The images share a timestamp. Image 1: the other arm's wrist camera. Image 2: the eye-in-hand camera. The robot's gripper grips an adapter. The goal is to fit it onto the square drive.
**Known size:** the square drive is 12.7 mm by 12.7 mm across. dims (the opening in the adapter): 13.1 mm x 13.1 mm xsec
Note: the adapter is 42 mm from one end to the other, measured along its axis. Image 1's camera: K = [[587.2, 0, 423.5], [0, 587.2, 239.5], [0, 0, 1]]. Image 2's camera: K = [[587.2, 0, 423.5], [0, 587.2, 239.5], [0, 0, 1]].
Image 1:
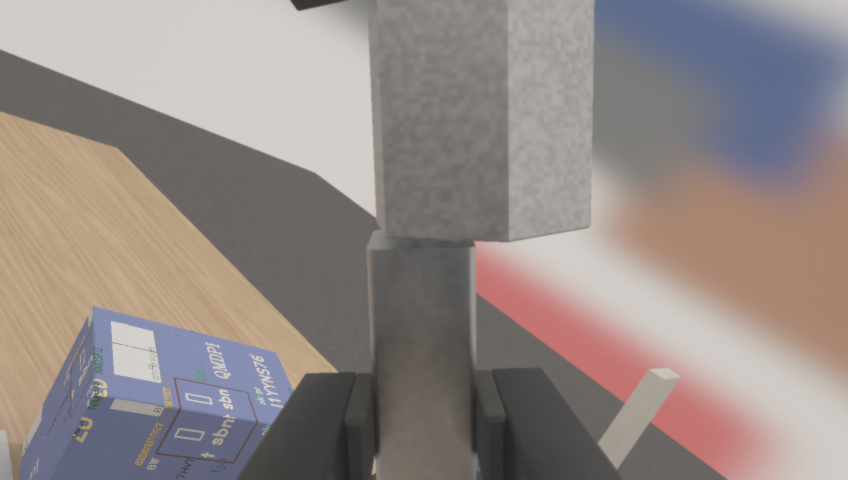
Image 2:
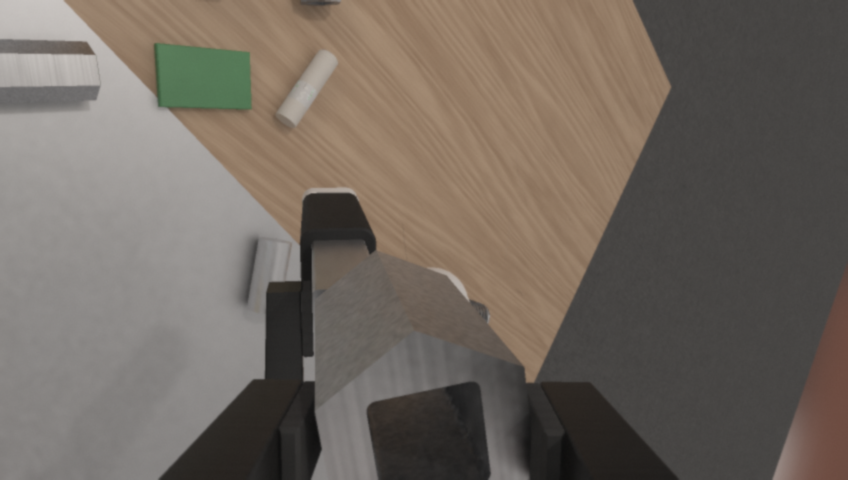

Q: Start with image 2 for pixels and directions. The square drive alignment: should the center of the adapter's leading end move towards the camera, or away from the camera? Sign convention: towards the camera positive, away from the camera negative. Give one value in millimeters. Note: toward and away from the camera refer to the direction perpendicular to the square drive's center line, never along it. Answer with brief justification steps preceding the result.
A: Image 2: leading end at (387, 322), square drive at (348, 321)
Image 1: leading end at (476, 225), square drive at (420, 238)
Let g be the gap along the axis, d the offset away from image 2's camera, and s the offset to the right in image 2
s ≈ 6.8 mm
In image 2 it looks 1.5 mm out along the axis: 0.37 g + 0.93 d - 0.08 s = 1.5
In image 1 it looks 1.3 mm out along the axis: 0.98 g - 0.19 d + 0.04 s = 1.3
Solving: g = 1.4 mm, d = 1.7 mm
Answer: 1.7

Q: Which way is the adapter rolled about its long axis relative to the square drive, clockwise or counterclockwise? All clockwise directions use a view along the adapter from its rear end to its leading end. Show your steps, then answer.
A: Across its leading end, its midline runs from (321, 335) to (450, 310)
Matched to the square drive, that would run from (320, 325) to (451, 319)
So it's rolled about 8° counterclockwise
Answer: Counterclockwise

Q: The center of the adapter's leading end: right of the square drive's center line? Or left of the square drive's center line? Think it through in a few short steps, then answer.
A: Leading end at (387, 322), square drive at (348, 321)
Gap along the axis ≈ 1.4 mm
Pushed straight on, it lands at (386, 319)
Its miss has a component of 37.2 px right
Scale that way ≈ 5.5 px/mm
Offset = 37.2 / 5.5 = 6.8 mm
Answer: Right

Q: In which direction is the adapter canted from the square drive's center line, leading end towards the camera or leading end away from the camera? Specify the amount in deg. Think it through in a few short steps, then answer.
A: Leading end at (387, 322)
30 mm back along its center line: (414, 397)
If it were straight, that would be at (415, 405)
The difference has a component of 8.0 px towards the camera
At about 6.7 px/mm, that's 8.0 / 6.7 = 1.2 mm
Its rear end leans asin(1.2 / 30) = 2° that way, so its leading end points away from the camera
Answer: 2° away
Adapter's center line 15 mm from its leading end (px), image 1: (474, 102)
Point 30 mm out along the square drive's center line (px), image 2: (362, 404)
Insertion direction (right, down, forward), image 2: [-0.19, -0.23, 0.95]
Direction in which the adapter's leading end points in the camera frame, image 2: [-0.18, -0.20, 0.96]
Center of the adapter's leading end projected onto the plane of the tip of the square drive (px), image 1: (476, 236)

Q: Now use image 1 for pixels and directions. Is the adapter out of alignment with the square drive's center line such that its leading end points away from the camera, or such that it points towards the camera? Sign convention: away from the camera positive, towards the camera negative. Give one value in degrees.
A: -2

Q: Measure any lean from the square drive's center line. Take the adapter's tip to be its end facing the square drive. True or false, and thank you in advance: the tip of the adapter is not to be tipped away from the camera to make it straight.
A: False
